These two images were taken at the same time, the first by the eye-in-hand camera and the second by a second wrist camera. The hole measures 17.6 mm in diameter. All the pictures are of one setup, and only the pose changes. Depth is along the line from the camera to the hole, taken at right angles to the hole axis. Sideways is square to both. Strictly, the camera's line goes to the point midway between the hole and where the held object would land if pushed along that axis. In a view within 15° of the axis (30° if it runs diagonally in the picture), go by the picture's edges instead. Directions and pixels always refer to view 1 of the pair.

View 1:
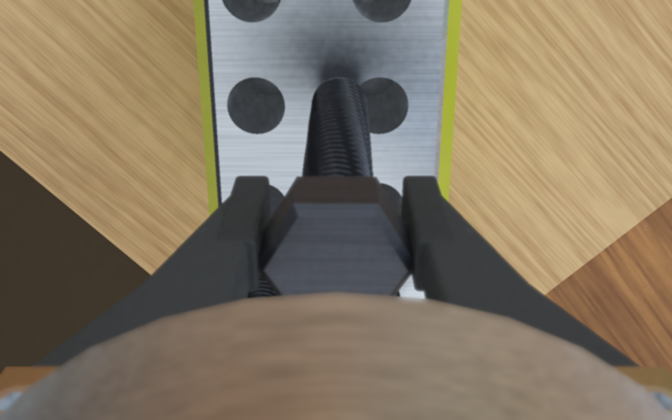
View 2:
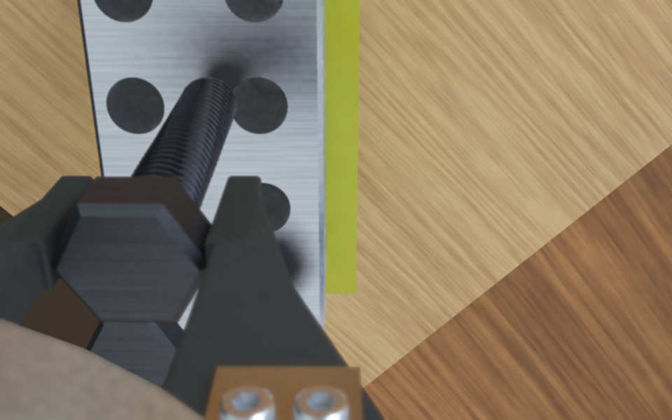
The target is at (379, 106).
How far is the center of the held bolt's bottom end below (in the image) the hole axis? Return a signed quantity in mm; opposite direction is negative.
-4

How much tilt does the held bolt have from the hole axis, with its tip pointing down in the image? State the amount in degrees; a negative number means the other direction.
-6

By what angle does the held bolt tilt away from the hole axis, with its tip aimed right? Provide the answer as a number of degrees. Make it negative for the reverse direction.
+1

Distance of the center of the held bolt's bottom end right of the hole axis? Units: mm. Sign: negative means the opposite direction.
-12

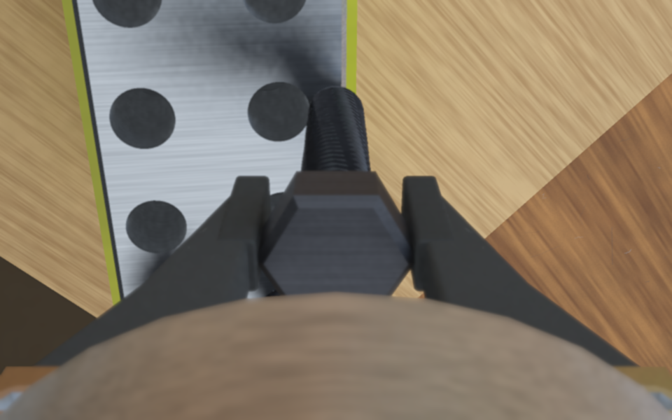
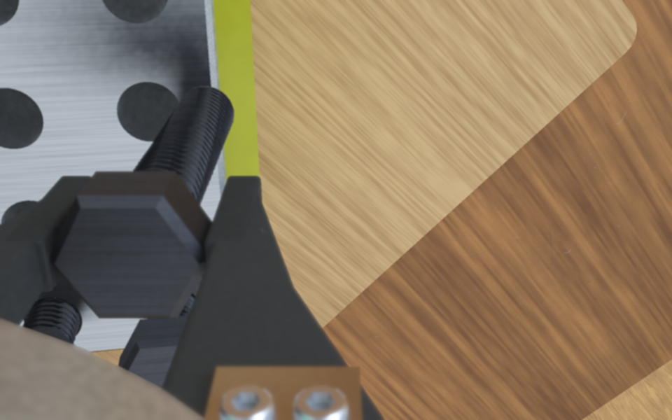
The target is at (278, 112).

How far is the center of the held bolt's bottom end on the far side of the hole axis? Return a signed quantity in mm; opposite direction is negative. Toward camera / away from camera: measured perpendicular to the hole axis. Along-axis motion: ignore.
+6

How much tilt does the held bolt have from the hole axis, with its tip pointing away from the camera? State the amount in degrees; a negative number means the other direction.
+3

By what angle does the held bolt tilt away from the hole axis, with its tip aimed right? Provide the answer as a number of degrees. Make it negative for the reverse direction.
+8

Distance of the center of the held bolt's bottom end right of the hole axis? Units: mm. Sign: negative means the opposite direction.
+15

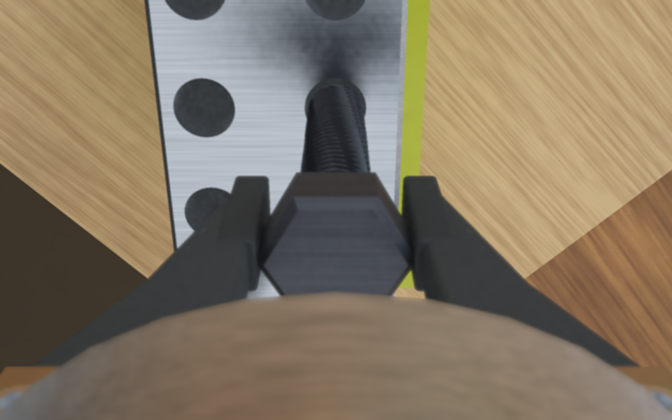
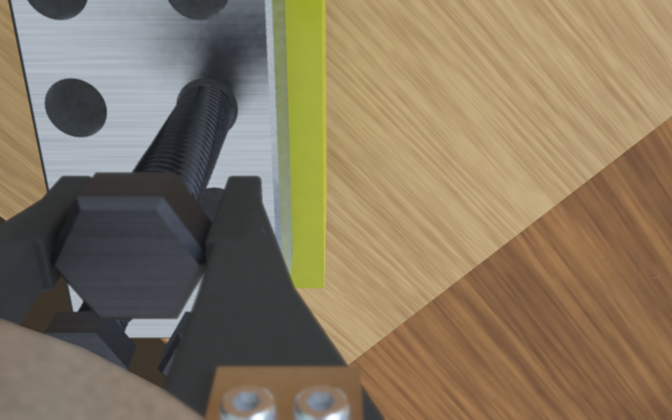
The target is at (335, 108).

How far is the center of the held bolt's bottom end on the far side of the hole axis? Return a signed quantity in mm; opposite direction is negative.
0

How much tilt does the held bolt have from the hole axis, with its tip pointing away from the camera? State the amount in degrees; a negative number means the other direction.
0

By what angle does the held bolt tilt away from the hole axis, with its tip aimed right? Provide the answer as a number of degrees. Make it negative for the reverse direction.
0

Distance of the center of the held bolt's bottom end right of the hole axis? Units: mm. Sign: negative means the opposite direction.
0

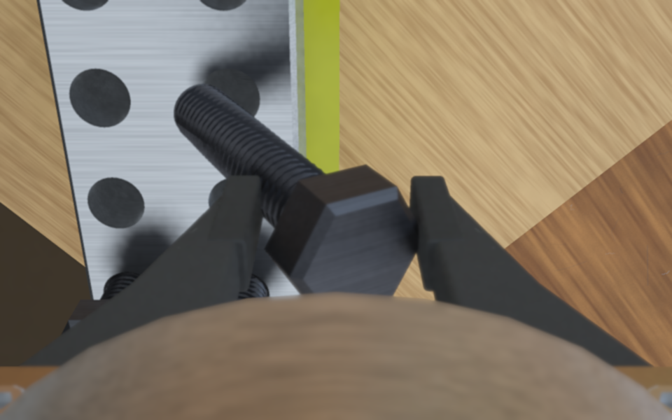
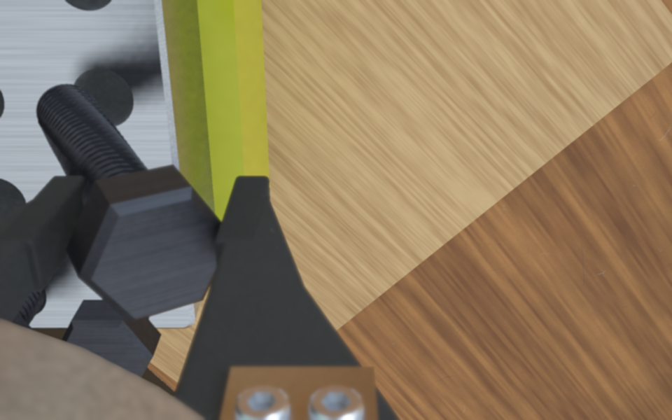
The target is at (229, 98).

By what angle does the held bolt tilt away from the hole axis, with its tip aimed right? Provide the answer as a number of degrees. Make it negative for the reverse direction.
-27

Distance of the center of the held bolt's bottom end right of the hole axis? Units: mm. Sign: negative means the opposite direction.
-6

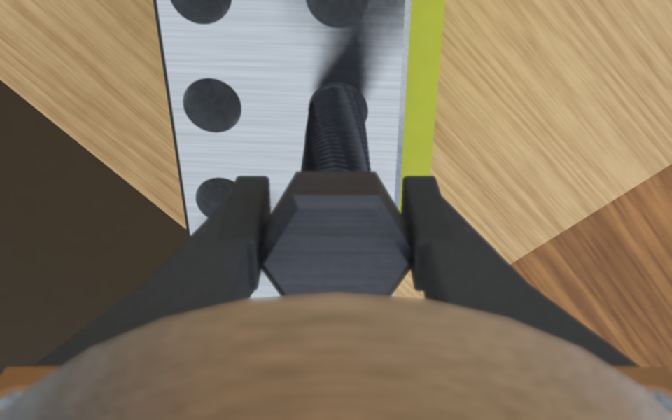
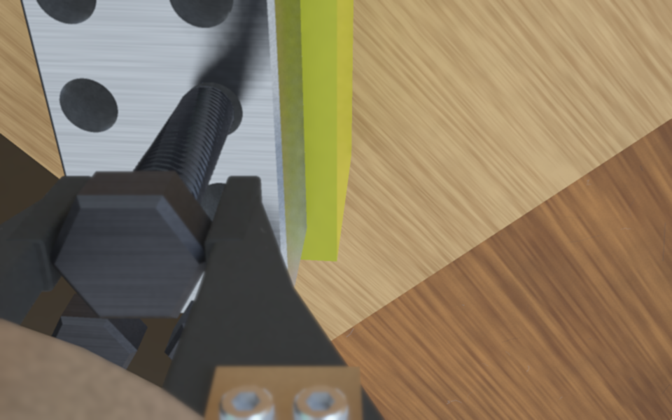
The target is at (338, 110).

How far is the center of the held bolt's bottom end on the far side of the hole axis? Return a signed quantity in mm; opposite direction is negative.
-2

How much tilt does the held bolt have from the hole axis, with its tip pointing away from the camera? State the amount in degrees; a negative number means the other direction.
+8

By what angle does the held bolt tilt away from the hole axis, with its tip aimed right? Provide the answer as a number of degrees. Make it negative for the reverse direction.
-3

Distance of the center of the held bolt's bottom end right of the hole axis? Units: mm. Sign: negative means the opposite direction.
-1

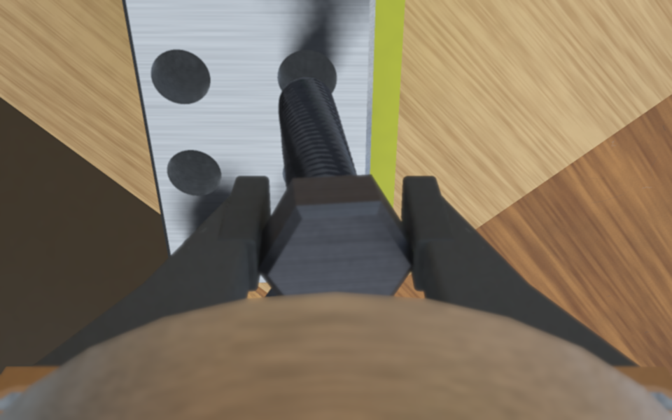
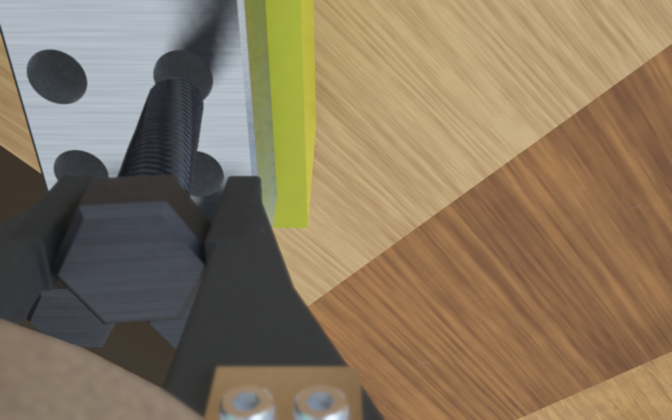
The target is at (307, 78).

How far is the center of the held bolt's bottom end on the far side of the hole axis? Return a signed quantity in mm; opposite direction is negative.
+2

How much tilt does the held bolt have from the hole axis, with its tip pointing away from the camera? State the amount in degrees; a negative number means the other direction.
+7

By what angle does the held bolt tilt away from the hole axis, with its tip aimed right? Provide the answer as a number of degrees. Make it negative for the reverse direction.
-6

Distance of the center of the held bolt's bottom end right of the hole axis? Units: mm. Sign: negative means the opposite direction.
0
